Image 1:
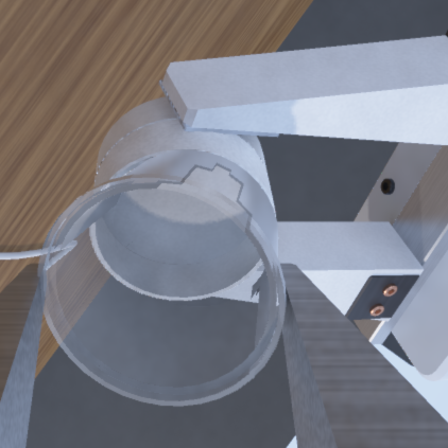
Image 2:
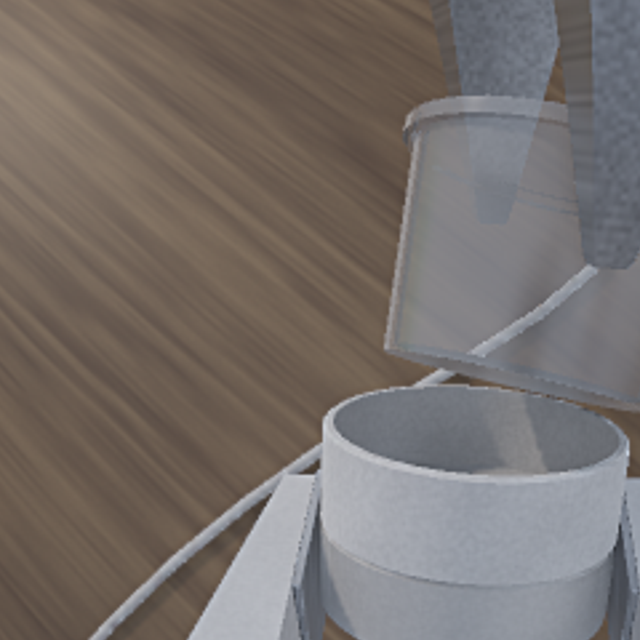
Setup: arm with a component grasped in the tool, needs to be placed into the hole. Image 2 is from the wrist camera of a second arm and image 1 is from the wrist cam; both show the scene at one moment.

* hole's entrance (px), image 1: (182,231)
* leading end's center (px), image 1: (192,232)
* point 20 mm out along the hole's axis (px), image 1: (185,295)
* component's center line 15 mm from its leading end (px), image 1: (175,263)
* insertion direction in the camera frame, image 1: [0.00, -0.59, 0.81]
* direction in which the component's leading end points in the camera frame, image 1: [0.23, -0.37, 0.90]
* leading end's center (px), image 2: (516,381)
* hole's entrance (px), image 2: (477,425)
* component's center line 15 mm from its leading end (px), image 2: (543,263)
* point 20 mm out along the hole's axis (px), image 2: (488,264)
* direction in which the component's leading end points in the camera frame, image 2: [-0.23, 0.97, 0.03]
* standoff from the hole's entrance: 6 mm
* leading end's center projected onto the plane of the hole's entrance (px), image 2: (512,428)
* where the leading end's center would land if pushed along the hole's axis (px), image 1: (191,214)
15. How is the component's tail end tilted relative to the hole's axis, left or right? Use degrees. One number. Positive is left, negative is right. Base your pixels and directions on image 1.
13
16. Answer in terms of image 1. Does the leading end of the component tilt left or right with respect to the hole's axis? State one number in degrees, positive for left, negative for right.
-13
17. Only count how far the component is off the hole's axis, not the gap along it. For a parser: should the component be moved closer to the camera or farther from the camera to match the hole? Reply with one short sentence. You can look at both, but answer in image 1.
It should be moved farther from the camera.
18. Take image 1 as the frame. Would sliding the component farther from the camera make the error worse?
No
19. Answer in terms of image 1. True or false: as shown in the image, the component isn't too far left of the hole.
True
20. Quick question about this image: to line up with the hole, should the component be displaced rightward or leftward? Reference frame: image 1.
It should be displaced leftward.
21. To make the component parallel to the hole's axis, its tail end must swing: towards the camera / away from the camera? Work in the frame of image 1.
away
